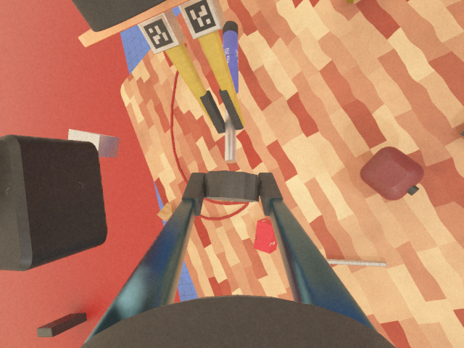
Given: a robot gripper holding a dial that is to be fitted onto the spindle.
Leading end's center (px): (232, 175)
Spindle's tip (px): (230, 161)
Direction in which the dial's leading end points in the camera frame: [0.07, -0.98, 0.16]
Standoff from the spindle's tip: 12.3 mm
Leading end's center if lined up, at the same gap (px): (230, 178)
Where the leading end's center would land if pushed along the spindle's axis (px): (232, 157)

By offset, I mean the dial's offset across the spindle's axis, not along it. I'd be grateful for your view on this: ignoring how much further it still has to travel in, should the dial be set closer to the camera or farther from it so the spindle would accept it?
farther

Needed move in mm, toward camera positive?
-8.3 mm

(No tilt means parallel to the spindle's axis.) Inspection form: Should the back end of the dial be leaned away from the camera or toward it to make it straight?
The back end should be leaned 7° toward the camera.

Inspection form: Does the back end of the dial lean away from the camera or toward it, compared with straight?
The back end leans 7° away from the camera.

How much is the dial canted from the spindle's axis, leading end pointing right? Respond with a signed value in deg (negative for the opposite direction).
4

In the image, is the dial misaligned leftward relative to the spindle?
No

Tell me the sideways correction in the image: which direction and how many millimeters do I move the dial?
Left, 1.4 mm
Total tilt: 8°
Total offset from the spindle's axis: 8.4 mm
